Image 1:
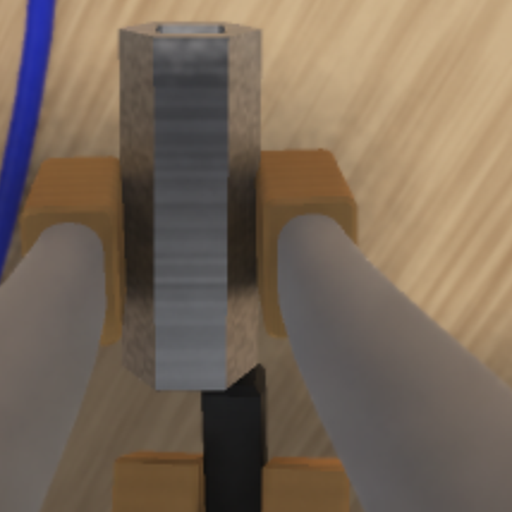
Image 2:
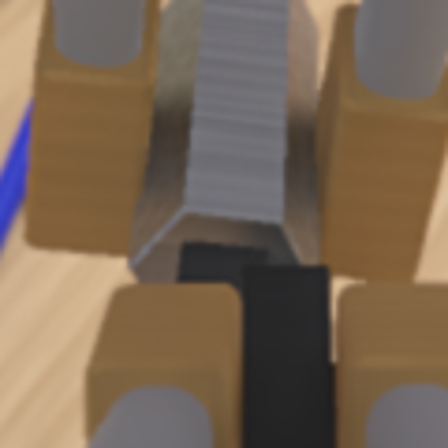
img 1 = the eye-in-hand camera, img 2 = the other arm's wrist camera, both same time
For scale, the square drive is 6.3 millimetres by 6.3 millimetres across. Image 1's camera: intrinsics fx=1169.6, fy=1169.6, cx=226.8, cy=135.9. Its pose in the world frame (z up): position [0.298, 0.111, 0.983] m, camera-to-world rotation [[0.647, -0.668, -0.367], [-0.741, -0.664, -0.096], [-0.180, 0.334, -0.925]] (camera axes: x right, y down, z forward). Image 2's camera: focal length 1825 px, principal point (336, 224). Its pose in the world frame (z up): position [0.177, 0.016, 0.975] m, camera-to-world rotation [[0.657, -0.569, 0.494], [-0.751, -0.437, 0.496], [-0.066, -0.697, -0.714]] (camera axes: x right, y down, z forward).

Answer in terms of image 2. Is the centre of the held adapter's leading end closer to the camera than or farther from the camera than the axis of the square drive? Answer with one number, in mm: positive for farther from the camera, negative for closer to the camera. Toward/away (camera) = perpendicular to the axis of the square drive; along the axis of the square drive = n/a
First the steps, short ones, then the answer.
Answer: Image 2: leading end at (223, 280), square drive at (286, 288)
Image 1: leading end at (190, 367), square drive at (233, 374)
Let g be the gap along the axis, d the offset away from image 2's camera, and s the offset to the right in image 2
s ≈ -4.6 mm
In image 2 it looks 0.7 mm out along the axis: 0.71 g - 0.71 d - 0.02 s = 0.7
In image 1 it looks 0.8 mm out along the axis: 0.88 g + 0.47 d - 0.04 s = 0.8
Solving: g = 0.8 mm, d = -0.1 mm
Answer: -0.1
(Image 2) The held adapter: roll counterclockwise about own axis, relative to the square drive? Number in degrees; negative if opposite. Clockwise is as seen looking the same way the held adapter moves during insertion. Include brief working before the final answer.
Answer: Across its leading end, its midline runs from (132, 269) to (313, 290)
Matched to the square drive, that would run from (131, 279) to (314, 281)
So it's rolled about 8° counterclockwise
Answer: 8
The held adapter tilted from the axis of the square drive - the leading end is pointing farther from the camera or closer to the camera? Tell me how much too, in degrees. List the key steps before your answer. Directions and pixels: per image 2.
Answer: Leading end at (223, 280)
30 mm back along its center line: (238, 55)
If it were straight, that would be at (227, 30)
The difference has a component of 23.7 px farther from the camera
At about 9.42 px/mm, that's 23.7 / 9.42 = 2.5 mm
Its back end leans asin(2.5 / 30) = 5° that way, so its leading end points closer to the camera
Answer: closer, 5°
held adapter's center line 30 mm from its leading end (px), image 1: (190, 85)
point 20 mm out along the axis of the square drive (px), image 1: (228, 194)
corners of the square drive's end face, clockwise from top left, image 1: (211, 361), (260, 362), (257, 387), (205, 386)
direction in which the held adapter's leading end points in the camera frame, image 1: [-0.01, 0.98, 0.21]
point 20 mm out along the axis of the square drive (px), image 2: (283, 113)
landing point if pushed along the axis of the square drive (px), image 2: (223, 287)
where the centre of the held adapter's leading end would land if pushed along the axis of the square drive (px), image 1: (190, 374)
